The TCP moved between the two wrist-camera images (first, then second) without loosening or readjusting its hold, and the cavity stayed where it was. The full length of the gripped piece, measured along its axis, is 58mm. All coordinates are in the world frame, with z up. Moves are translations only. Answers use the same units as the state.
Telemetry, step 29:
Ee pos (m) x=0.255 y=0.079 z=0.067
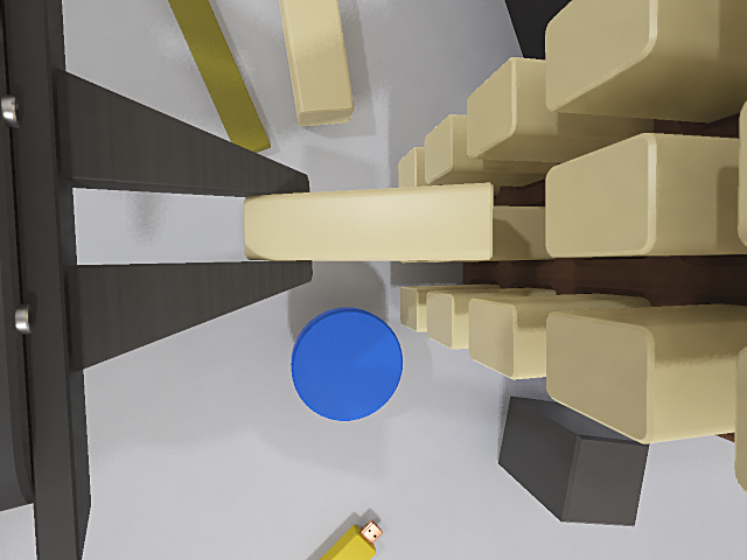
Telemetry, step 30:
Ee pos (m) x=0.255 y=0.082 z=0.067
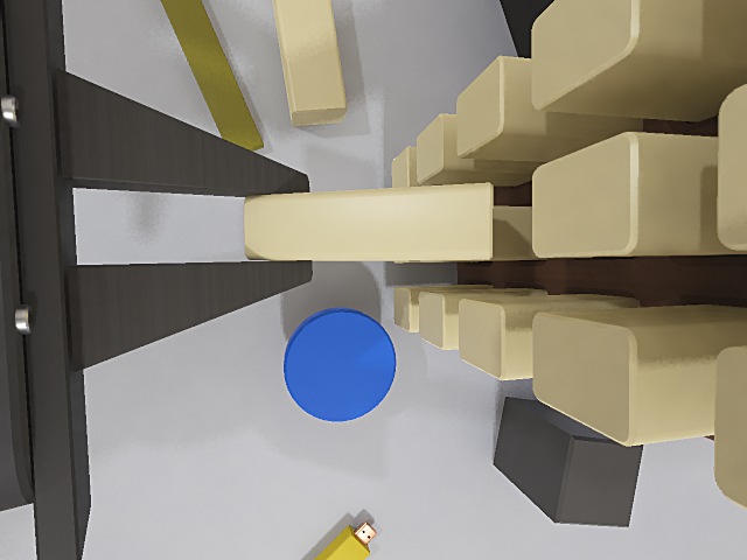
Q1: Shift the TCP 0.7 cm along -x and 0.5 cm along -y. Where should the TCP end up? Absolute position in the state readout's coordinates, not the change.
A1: x=0.248 y=0.077 z=0.067

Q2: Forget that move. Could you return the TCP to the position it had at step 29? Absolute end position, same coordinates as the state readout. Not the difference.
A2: x=0.255 y=0.079 z=0.067
